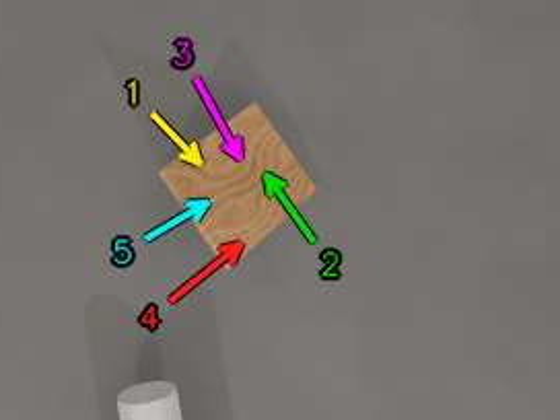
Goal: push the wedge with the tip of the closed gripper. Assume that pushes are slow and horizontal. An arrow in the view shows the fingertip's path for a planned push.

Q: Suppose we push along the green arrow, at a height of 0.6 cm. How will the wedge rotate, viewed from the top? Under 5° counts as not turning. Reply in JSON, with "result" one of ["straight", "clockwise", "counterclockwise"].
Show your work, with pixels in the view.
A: The push goes from [313, 240] to [267, 176].
In the view, it goes mostly up.
The center of mass is at [227, 190].
The push's line passes right of the center of mass.
Pushing up, right of the center of mass, turns it counterclockwise.
Answer: {"result": "counterclockwise"}
